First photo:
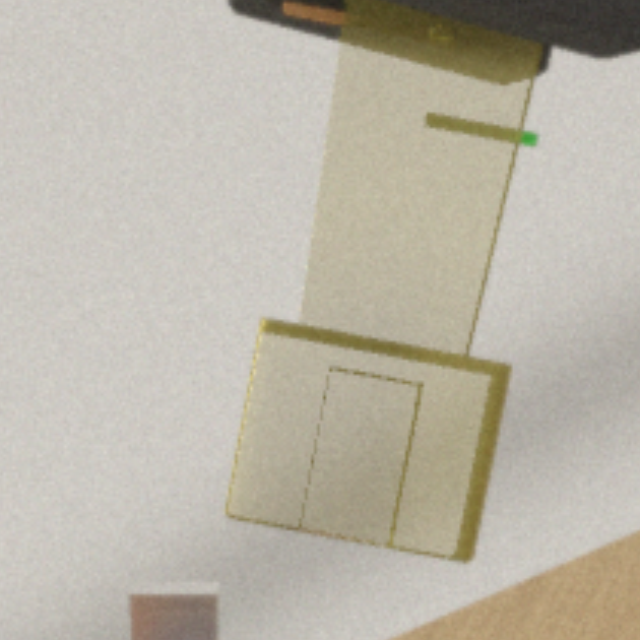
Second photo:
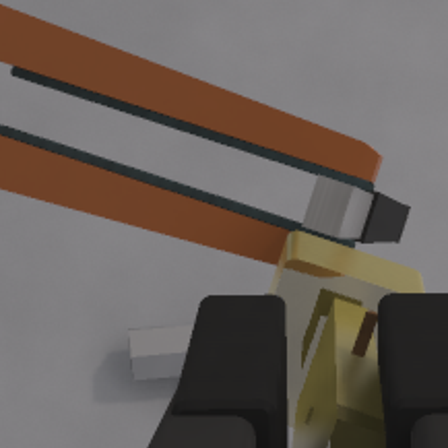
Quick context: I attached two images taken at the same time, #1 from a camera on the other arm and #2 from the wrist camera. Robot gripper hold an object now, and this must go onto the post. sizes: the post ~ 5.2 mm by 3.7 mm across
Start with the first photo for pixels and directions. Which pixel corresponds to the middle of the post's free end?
(175,587)

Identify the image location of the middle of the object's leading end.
(344,538)

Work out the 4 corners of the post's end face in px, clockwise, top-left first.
(133,581), (219,581), (218,593), (129,593)

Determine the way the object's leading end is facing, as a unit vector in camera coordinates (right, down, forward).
[-0.18, 0.98, 0.12]

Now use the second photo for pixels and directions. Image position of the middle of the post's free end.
(327,206)

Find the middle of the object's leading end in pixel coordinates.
(332,321)

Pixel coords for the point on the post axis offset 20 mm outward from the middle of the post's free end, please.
(309,202)

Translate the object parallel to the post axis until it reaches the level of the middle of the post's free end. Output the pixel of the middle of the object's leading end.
(333,320)

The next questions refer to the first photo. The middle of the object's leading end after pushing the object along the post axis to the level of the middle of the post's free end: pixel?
(344,575)

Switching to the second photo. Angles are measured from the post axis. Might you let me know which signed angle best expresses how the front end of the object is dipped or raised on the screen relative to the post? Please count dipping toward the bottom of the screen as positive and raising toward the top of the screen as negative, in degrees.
-12.6°

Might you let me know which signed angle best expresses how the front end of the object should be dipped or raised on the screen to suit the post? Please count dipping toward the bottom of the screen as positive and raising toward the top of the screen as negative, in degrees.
+12.6°

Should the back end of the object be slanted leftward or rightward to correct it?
It should be slanted leftward.

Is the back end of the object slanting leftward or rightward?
It slants rightward.

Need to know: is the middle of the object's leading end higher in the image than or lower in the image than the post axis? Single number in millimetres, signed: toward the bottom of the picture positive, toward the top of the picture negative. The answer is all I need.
+11.0

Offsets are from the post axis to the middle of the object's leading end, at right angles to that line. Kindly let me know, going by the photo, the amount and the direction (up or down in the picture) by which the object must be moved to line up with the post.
Up, 11.0 mm

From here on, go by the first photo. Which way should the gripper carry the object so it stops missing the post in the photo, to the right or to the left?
It should carry it to the left.

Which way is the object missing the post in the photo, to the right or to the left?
It's missing it to the right.
